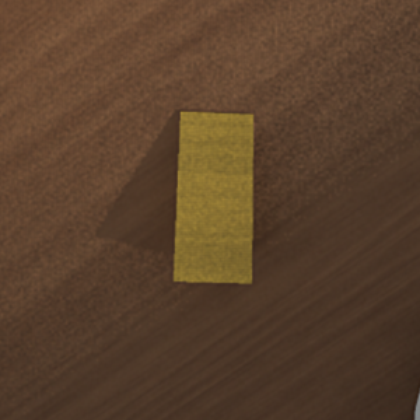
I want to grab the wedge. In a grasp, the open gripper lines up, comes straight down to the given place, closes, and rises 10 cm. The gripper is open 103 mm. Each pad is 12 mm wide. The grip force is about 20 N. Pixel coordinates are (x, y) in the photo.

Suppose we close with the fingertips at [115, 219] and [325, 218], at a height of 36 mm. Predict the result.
The fingers miss it, and close on air.
